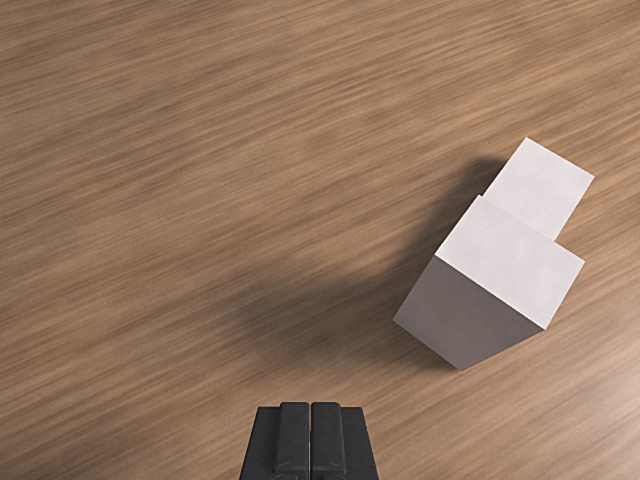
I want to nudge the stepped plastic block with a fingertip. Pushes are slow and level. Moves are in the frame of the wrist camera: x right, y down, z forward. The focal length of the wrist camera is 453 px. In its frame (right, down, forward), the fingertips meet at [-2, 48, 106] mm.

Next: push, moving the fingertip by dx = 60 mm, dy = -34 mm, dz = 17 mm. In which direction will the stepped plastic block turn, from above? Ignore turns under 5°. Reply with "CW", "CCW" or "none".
CCW

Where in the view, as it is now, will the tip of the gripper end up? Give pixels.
[531, 290]
